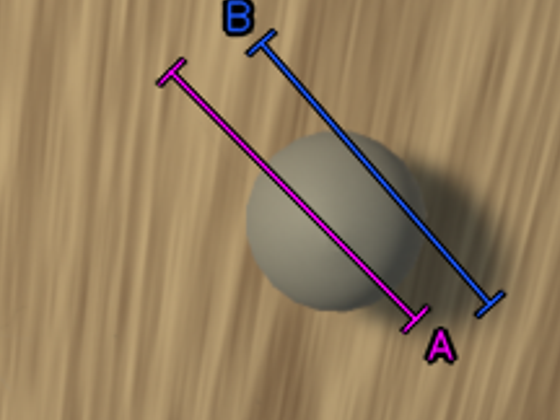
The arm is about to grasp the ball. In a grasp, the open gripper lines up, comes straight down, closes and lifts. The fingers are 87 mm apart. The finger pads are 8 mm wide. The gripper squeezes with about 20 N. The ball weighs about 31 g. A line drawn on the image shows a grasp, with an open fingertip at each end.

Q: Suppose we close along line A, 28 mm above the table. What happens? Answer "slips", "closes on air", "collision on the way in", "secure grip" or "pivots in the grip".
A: secure grip
